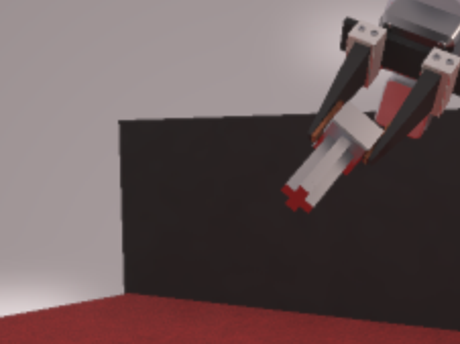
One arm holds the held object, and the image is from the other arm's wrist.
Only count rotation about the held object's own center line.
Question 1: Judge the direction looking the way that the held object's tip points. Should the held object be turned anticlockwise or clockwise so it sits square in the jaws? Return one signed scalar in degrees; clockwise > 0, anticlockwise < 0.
23
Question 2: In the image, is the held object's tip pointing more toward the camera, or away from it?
toward
